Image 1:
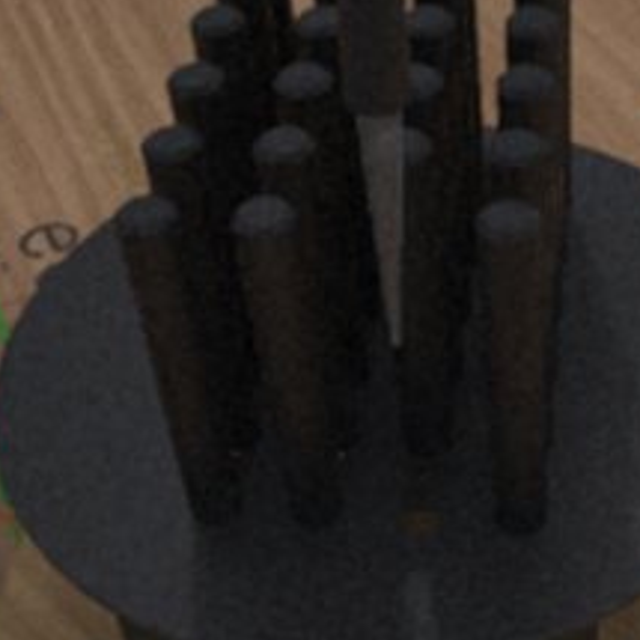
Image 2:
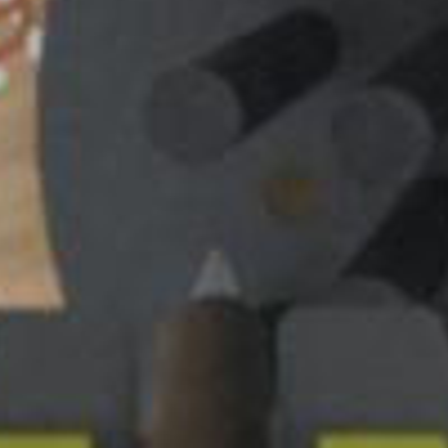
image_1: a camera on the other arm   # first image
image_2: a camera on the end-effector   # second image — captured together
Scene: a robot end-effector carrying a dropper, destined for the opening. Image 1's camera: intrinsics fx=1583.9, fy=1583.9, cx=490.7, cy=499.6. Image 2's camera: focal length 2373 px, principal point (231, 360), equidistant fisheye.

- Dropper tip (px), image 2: (216, 253)
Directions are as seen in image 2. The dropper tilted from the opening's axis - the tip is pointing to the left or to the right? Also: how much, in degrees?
Left, 11°
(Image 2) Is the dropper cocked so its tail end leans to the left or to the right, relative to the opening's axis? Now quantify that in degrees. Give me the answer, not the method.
Right, 11°
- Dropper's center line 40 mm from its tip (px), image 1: (376, 68)
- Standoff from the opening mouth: 38 mm
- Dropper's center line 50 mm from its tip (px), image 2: (212, 391)
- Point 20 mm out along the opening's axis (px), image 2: (259, 225)
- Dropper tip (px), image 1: (396, 342)
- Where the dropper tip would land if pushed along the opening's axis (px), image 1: (416, 521)
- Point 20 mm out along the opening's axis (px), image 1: (408, 427)
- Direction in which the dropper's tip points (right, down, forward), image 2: [0.00, -0.25, 0.97]
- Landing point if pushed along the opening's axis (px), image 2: (285, 189)
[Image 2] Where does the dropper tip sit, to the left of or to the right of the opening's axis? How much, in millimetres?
Left, 1 mm
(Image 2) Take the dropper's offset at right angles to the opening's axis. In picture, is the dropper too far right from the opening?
No
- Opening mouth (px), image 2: (292, 193)
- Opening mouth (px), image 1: (418, 517)
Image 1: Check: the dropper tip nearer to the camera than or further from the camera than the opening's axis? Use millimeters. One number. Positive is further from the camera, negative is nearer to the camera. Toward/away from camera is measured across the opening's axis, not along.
-1
